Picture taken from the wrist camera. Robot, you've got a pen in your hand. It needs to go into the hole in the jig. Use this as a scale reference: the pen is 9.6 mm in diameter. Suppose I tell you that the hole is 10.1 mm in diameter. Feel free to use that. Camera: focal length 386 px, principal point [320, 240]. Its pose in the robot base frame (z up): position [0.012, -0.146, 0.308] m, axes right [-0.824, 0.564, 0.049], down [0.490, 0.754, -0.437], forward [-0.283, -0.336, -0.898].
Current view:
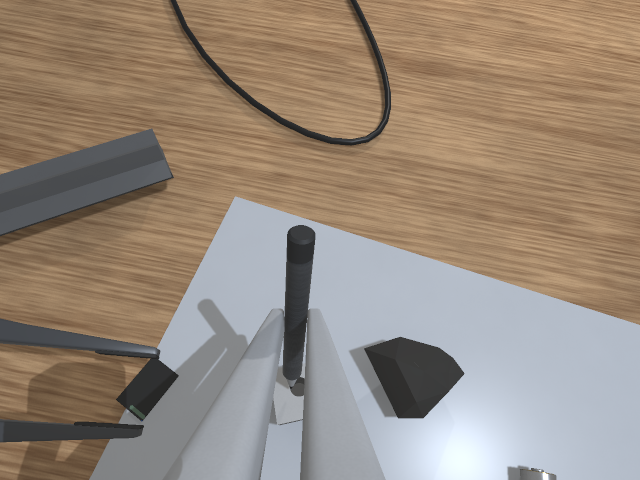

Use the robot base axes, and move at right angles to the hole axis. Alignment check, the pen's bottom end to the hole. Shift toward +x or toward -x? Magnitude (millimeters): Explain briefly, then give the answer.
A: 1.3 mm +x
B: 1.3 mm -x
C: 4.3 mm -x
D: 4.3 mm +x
Move to the right ≈ 4.4 mm, along [-0.83, 0.56, 0.00]
Move toward the bottom of the picture ≈ -1.1 mm, along [0.56, 0.83, 0.00]
x: 4.4 × -0.83 + -1.1 × 0.56 = -4.3 mm
=> C
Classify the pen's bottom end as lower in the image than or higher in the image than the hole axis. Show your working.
Leading end at [290, 388], hole at [299, 386]
Gap along the axis ≈ 3.5 mm
Pushed straight in, it lands at [291, 388]
Its miss has a component of 2.1 px toward the bottom of the picture
Scale that way ≈ 1.96 px/mm
Offset = 2.1 / 1.96 = 1.1 mm
=> lower
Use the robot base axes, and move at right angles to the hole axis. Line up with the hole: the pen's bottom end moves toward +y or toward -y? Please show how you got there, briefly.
Move to the right ≈ 4.4 mm, along [-0.83, 0.56, 0.00]
Move toward the bottom of the picture ≈ -1.1 mm, along [0.56, 0.83, 0.00]
y: 4.4 × 0.56 + -1.1 × 0.83 = 1.6 mm
=> +y
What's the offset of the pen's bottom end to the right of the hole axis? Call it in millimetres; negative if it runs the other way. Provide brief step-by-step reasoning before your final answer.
Leading end at [290, 388], hole at [299, 386]
Gap along the axis ≈ 3.5 mm
Pushed straight in, it lands at [291, 388]
Its miss has a component of 8.0 px to the left
Scale that way ≈ 1.84 px/mm
Offset = 8.0 / 1.84 = 4.3 mm
=> -4.3
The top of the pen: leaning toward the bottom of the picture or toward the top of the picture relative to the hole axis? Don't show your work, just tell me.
up
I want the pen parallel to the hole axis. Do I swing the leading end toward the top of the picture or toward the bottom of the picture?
up
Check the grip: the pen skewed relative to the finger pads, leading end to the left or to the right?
left
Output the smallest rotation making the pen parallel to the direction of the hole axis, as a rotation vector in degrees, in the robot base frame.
[-16, 14, 0]
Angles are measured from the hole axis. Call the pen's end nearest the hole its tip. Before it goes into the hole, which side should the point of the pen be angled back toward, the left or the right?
It should be angled back toward the right.
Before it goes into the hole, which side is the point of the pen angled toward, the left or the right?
It's angled toward the left.
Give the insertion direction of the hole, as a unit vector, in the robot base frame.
[0.00, 0.00, -1.00]
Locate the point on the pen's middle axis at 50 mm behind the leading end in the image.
[294, 336]
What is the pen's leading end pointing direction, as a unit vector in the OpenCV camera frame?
[-0.08, 0.73, 0.68]
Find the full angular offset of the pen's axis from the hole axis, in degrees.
21°
